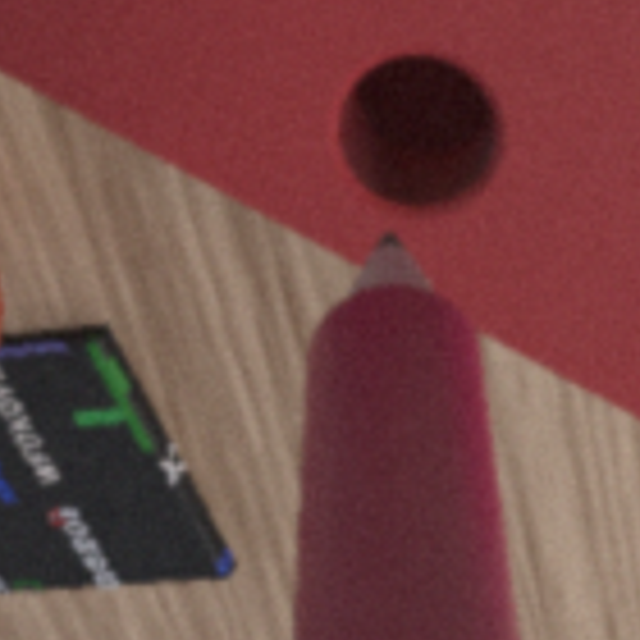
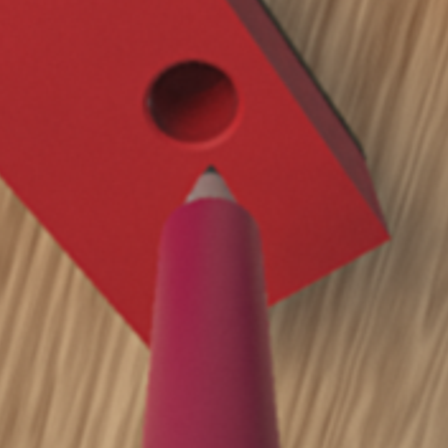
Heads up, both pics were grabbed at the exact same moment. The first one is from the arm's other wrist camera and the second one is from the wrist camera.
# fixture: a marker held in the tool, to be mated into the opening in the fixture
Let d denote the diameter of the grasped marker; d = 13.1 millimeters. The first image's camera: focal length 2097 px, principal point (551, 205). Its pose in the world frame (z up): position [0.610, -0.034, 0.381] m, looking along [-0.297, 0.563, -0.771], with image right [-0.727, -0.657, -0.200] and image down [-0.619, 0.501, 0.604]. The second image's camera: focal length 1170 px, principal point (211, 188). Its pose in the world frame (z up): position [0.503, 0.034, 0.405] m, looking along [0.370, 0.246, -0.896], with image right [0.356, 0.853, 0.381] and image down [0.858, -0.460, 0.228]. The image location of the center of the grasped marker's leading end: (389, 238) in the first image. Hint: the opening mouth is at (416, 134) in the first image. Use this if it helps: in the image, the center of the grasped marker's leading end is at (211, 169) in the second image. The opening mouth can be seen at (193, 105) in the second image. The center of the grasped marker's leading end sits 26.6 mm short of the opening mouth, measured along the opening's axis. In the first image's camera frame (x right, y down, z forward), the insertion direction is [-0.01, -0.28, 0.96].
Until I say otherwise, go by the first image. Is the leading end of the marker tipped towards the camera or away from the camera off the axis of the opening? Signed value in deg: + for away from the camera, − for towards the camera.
-3

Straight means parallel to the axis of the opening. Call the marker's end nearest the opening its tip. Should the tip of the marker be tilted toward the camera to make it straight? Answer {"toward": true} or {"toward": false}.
{"toward": false}

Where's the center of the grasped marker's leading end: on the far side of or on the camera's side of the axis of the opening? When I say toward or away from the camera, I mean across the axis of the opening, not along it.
Far side

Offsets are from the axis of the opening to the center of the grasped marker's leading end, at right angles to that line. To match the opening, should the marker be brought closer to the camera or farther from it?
Closer

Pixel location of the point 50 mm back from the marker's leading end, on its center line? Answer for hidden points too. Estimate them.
(401, 527)

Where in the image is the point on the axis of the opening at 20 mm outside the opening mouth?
(405, 190)

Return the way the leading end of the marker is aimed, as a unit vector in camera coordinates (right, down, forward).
[-0.09, -0.35, 0.93]

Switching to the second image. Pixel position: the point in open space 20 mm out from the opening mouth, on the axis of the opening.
(196, 158)

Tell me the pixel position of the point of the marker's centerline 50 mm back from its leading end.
(211, 338)

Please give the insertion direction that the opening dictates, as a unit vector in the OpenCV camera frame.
[-0.04, -0.48, 0.88]

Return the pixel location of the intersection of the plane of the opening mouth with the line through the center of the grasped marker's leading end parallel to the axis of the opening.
(205, 96)

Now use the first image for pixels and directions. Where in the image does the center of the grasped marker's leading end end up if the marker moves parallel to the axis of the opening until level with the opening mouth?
(406, 157)

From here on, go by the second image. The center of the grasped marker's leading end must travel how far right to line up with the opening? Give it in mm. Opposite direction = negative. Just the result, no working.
-2.1

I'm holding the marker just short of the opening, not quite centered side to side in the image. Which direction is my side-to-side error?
Rightward.
